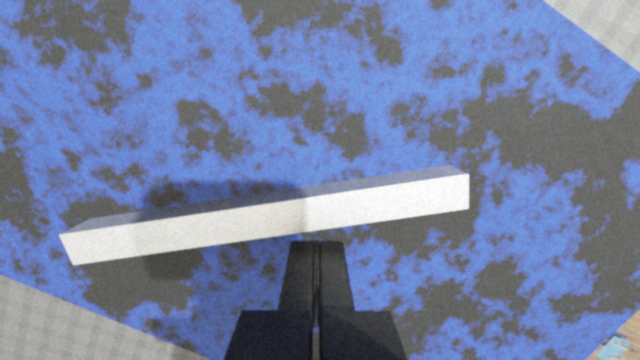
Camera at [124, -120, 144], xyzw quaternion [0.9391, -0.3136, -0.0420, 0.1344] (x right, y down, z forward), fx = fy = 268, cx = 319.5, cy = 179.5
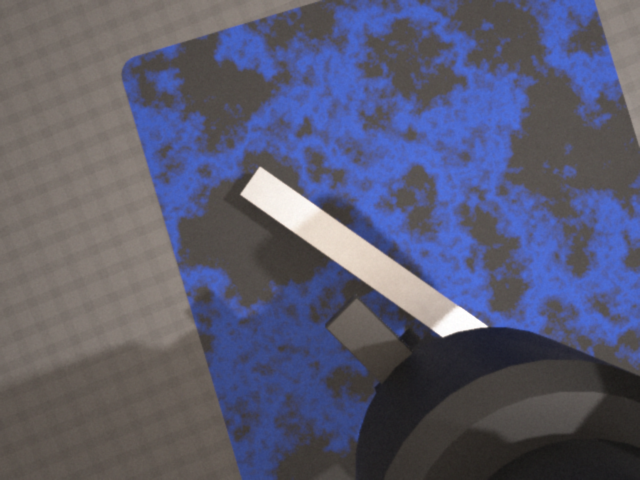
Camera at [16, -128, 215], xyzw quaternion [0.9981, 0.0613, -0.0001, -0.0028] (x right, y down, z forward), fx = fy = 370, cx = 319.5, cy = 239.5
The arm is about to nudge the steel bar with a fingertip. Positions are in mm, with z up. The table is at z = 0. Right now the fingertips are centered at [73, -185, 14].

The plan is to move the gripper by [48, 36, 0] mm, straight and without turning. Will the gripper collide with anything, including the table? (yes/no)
yes

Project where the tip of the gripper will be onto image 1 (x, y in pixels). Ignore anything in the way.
[351, 155]

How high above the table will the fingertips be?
14 mm

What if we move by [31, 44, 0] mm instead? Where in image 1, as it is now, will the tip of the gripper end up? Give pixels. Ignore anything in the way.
[313, 164]

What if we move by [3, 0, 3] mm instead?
[321, 259]

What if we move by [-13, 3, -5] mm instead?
[295, 262]

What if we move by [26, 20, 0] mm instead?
[333, 206]

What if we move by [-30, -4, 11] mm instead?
[276, 305]
